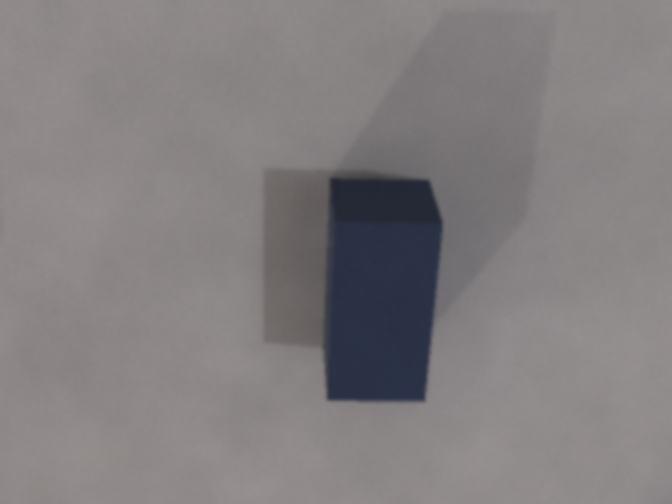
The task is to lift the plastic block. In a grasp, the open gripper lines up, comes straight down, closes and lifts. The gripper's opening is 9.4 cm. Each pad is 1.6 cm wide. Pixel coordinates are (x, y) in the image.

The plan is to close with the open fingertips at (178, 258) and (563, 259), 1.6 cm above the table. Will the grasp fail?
No.
